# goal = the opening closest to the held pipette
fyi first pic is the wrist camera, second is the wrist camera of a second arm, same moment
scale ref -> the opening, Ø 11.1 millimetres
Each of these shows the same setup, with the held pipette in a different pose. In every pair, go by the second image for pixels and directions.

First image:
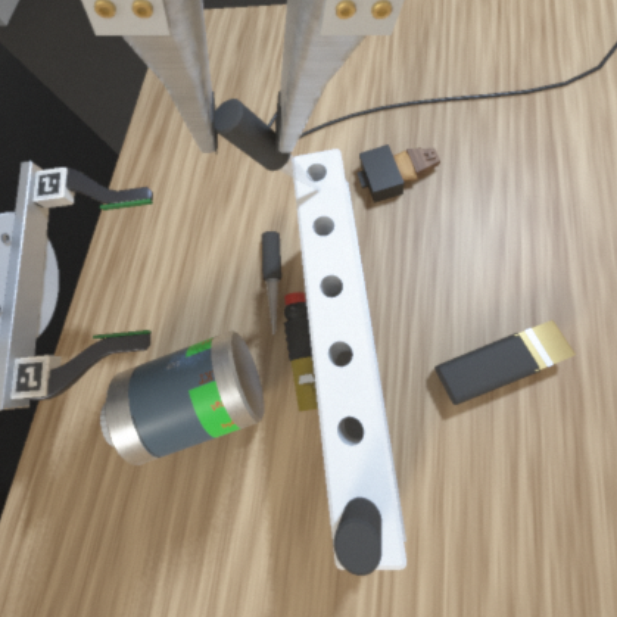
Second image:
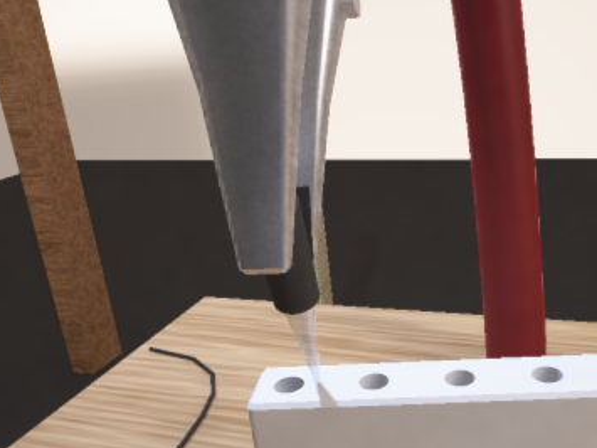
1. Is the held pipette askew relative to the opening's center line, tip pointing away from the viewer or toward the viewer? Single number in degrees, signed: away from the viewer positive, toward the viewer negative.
19
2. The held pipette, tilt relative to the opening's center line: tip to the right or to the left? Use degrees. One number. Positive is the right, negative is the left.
5
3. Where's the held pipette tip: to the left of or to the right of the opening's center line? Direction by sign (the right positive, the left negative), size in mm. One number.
10
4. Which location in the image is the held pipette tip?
[318, 382]
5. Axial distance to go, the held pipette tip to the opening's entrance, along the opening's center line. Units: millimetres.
0 mm

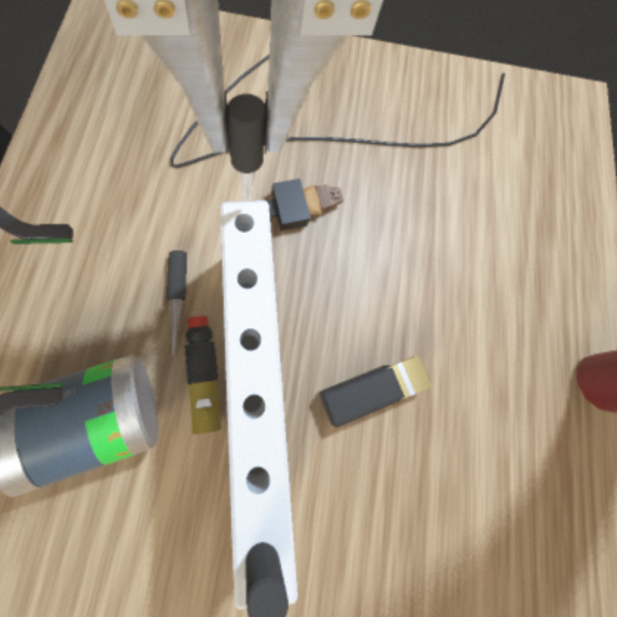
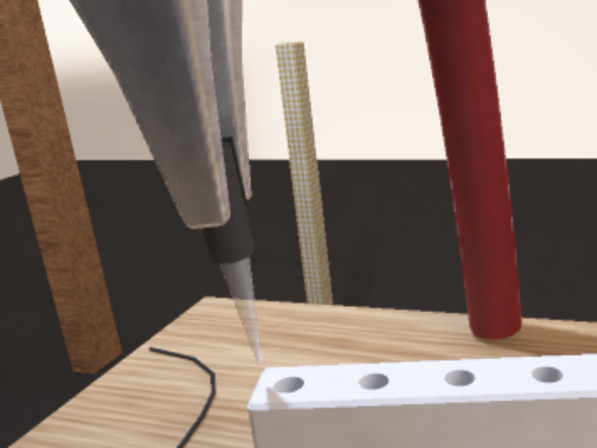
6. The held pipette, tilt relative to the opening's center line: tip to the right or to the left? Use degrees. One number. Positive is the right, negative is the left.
4
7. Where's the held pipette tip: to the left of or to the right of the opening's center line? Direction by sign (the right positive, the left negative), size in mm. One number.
-9
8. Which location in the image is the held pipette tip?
[259, 361]
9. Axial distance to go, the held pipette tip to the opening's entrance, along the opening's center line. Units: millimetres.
9 mm

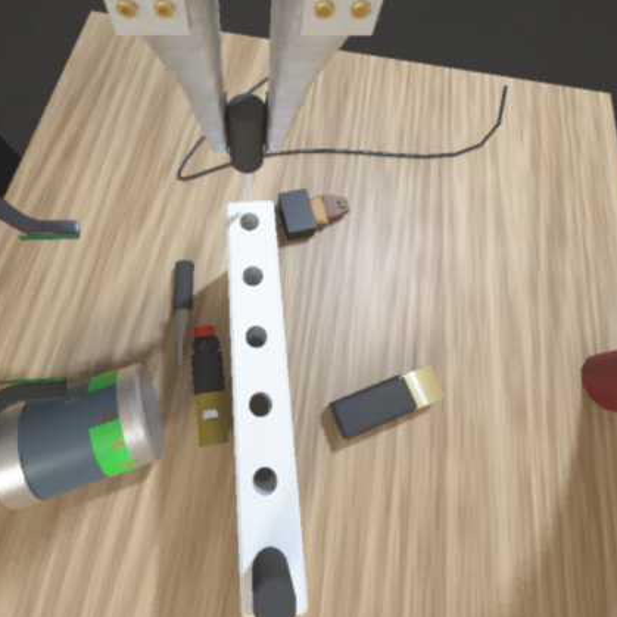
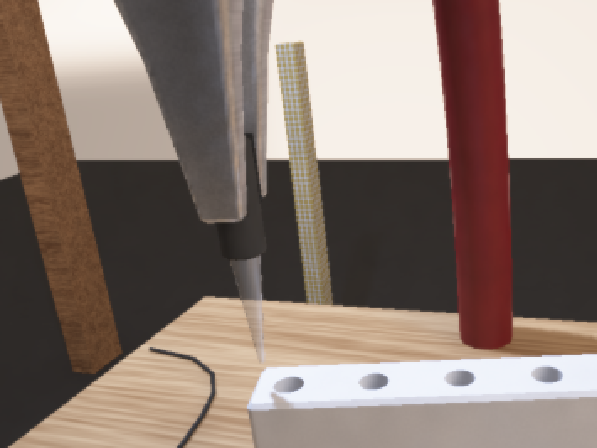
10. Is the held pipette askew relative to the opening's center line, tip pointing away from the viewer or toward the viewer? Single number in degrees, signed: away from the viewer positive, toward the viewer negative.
0
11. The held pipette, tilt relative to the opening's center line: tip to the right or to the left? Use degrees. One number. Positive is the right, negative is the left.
0
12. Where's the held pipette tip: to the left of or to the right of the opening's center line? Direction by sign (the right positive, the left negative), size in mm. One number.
-8
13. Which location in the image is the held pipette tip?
[261, 361]
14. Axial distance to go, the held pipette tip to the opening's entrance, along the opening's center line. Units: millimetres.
10 mm
